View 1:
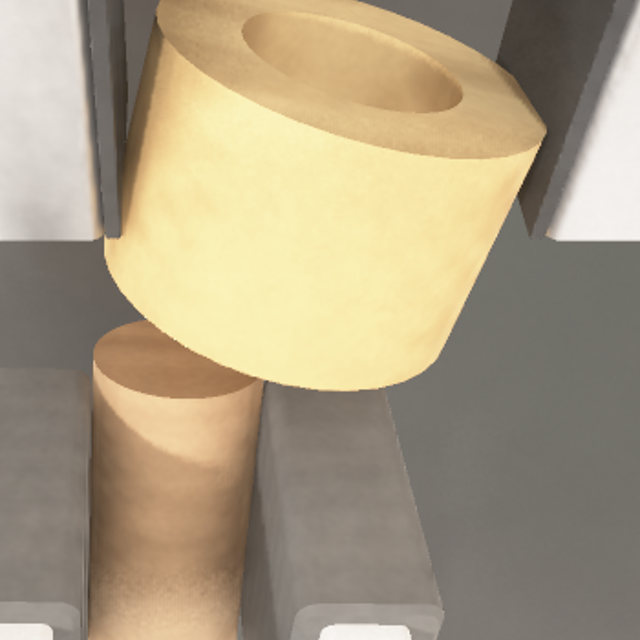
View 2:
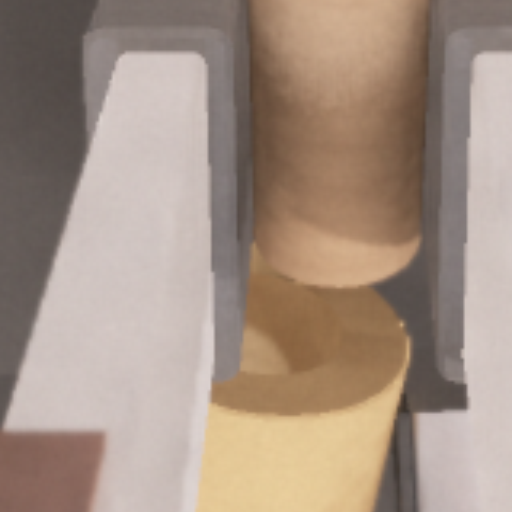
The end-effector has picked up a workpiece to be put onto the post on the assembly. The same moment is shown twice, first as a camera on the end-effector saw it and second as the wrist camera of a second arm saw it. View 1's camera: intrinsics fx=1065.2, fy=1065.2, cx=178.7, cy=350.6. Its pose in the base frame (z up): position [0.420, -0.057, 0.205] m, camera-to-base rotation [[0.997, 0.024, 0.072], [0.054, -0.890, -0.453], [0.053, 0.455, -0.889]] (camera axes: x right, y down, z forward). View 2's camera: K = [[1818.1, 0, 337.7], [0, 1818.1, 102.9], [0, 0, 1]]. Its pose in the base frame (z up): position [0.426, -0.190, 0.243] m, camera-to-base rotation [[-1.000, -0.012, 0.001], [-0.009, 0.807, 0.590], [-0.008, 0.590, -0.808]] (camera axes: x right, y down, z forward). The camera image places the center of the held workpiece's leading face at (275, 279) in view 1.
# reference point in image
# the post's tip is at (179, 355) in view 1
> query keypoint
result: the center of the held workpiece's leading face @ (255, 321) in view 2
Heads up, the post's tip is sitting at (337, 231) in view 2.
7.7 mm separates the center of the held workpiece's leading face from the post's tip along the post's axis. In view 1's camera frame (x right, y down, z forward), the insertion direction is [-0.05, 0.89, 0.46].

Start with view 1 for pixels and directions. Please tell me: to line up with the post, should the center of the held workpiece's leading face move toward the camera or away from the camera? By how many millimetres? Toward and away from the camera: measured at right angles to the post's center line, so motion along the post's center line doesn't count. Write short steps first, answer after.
View 1: leading end at (275, 279), post at (179, 355)
View 2: leading end at (255, 321), post at (337, 231)
Let g be the gap along the axis, d the offset away from view 1's camera, and s the offset to the right in view 1
s ≈ 6.8 mm
In view 1 it looks 6.1 mm out along the axis: 0.89 g + 0.46 d - 0.02 s = 6.1
In view 2 it looks 7.4 mm out along the axis: 0.77 g - 0.63 d + 0.08 s = 7.4
Solving: g = 7.7 mm, d = -1.4 mm
=> away, 1.4 mm
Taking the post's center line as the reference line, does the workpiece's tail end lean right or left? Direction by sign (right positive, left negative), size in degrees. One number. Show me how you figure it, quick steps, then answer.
Leading end at (275, 279)
10 mm back along its center line: (318, 158)
If it were straight, that would be at (289, 146)
The difference has a component of 28.1 px right
At about 14.64 px/mm, that's 28.1 / 14.64 = 1.9 mm
Its tail end leans asin(1.9 / 10) = 11° that way, so its leading end points left
=> +11
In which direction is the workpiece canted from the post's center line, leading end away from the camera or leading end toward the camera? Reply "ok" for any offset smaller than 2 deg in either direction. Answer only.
away
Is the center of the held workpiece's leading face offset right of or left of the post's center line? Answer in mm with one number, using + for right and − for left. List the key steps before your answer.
Leading end at (275, 279), post at (179, 355)
Gap along the axis ≈ 7.7 mm
Pushed straight on, it lands at (266, 371)
Its miss has a component of 87.9 px right
Scale that way ≈ 12.92 px/mm
Offset = 87.9 / 12.92 = 6.8 mm
=> +6.8
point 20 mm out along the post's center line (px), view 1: (195, 101)
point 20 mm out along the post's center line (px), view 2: (335, 409)
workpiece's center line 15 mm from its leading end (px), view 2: (227, 466)
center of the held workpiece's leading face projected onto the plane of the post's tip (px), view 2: (254, 248)
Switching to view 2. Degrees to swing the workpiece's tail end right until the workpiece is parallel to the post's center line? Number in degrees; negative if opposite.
+10
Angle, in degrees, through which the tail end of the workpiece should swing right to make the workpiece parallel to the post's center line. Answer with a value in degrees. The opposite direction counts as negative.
+10
